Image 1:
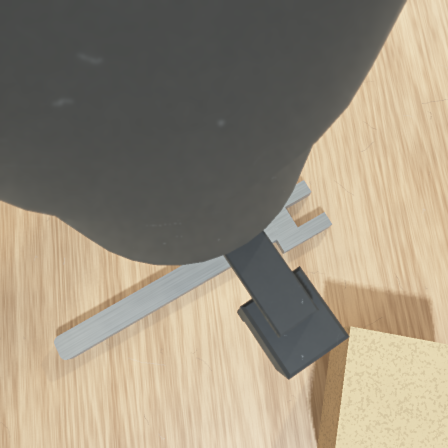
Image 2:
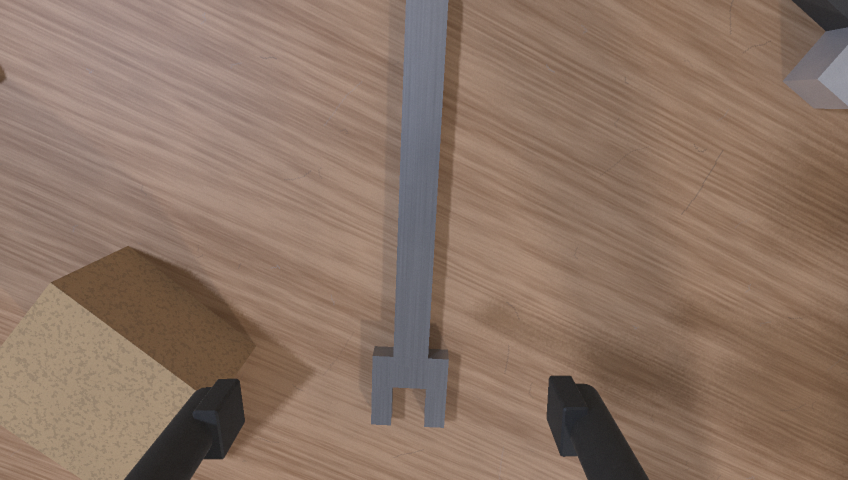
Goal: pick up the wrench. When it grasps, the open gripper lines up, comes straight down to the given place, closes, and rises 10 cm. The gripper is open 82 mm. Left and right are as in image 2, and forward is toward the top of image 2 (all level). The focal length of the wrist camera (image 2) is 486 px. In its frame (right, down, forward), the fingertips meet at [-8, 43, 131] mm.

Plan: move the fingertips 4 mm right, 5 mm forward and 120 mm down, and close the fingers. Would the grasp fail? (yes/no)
no

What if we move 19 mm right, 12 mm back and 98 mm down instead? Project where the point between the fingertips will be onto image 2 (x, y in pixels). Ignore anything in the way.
[449, 299]

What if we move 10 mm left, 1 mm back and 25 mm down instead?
[369, 355]

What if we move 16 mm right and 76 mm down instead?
[444, 292]

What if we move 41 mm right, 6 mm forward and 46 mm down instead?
[518, 308]
